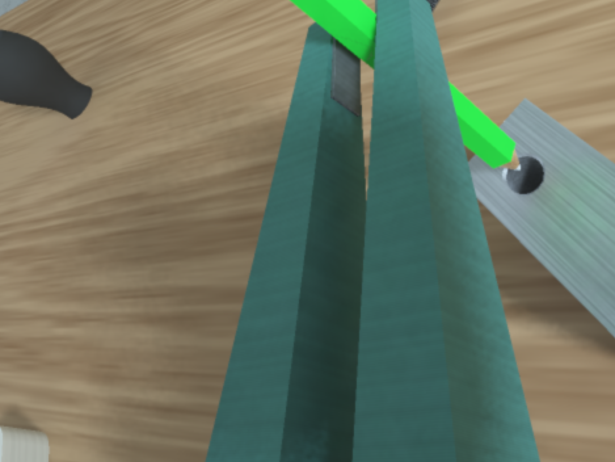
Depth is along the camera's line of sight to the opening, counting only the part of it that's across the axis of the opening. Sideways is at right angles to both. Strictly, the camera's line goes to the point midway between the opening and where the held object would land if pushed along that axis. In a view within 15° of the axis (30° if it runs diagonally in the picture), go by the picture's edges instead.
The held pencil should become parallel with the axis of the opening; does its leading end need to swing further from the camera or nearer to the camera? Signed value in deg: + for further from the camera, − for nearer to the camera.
0.0

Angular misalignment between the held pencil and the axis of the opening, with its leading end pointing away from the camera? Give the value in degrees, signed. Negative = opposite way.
0.0

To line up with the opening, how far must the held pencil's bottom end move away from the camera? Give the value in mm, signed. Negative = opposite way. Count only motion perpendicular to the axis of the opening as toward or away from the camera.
-1

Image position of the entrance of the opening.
(523, 174)

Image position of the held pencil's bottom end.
(519, 168)

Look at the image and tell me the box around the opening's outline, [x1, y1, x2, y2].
[505, 155, 542, 193]

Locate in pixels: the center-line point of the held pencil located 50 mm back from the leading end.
(378, 45)

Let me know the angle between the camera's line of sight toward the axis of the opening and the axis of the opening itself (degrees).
32.2°

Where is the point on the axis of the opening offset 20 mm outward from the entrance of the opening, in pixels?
(476, 133)

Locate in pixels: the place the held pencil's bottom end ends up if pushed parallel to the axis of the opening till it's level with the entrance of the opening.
(522, 171)

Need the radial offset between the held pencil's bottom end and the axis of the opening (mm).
1 mm
